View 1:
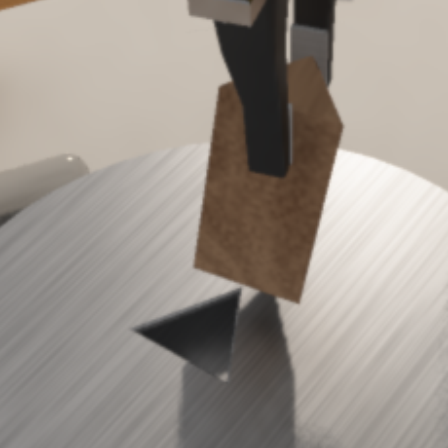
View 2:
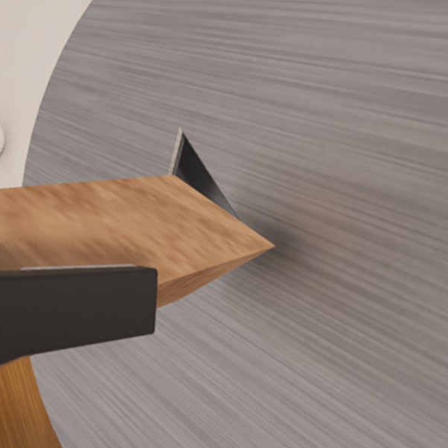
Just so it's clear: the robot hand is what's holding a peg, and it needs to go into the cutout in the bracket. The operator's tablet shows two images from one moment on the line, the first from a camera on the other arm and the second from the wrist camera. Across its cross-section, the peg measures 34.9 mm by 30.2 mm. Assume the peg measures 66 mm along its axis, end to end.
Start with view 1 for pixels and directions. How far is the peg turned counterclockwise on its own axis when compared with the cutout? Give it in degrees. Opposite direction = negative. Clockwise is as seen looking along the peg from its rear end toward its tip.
16
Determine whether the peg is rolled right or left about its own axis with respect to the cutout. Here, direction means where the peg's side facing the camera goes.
Right
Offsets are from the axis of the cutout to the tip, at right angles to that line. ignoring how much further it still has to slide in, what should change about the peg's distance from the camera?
make it closer
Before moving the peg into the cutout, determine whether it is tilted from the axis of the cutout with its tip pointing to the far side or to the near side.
Near side
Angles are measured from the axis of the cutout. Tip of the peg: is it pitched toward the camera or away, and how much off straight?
Toward, 6°
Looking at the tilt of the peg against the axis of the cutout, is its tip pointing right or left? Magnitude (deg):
Left, 12°
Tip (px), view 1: (255, 269)
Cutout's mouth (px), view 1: (199, 332)
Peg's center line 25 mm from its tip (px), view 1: (268, 205)
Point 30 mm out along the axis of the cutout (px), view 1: (190, 267)
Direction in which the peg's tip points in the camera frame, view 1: [-0.15, 0.68, 0.72]
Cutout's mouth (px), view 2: (187, 197)
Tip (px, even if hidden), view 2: (208, 240)
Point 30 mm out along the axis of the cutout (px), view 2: (107, 189)
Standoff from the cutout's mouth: 11 mm
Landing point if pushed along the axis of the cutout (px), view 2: (236, 240)
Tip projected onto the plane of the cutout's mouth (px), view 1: (257, 292)
